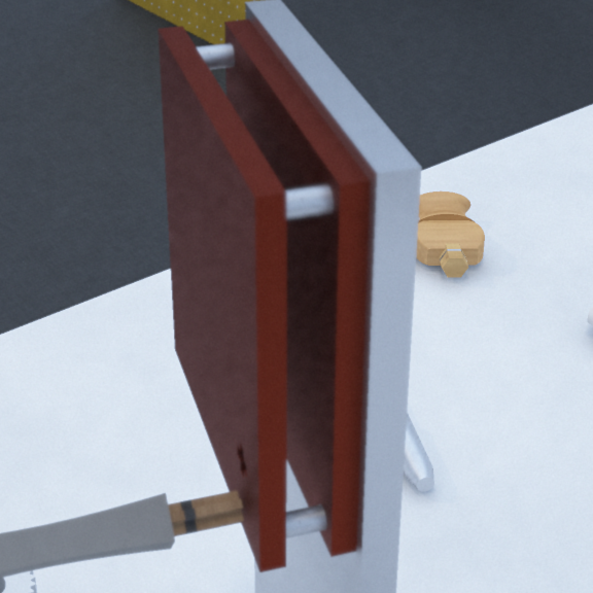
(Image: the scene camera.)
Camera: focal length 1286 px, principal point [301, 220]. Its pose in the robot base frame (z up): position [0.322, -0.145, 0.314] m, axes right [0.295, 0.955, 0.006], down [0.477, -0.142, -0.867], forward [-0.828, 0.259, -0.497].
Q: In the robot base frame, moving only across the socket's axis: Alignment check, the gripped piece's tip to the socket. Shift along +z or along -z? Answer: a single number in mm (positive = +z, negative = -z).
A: 12
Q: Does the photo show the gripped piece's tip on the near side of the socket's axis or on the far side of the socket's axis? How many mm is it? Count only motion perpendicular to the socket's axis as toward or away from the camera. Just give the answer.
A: far side, 8 mm
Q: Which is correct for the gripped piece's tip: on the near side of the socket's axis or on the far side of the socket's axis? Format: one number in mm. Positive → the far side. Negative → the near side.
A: 8
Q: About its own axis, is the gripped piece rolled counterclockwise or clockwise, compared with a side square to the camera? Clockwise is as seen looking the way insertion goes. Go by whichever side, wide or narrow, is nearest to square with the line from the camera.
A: counterclockwise
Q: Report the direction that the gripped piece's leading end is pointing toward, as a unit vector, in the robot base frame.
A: [0.00, 1.00, 0.00]
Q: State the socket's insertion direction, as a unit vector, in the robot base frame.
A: [0.00, 1.00, 0.00]
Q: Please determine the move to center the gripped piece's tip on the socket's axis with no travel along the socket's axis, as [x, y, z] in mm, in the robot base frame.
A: [0.3, 0.0, 11.9]
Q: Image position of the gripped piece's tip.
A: [239, 506]
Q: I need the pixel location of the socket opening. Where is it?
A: [241, 460]
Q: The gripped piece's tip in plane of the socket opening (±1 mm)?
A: yes
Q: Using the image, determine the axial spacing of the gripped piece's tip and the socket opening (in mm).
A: 1 mm
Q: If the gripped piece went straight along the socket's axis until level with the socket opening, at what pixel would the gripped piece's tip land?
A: [242, 505]
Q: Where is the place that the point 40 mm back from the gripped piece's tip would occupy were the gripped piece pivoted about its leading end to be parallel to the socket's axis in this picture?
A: [37, 548]
